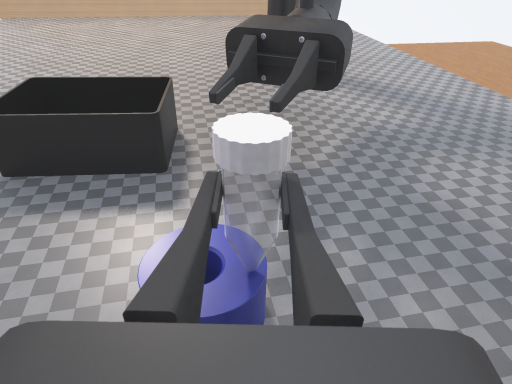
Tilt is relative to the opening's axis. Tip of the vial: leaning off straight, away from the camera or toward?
Toward

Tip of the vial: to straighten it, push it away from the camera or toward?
Away

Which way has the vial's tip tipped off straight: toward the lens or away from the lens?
Toward the lens, by 2°.

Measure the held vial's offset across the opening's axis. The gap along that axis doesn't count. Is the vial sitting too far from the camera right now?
No

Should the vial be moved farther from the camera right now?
Yes

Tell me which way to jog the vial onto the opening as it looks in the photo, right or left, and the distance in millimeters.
Left, 28.0 millimeters

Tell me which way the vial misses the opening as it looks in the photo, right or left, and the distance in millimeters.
Right, 28.0 millimeters
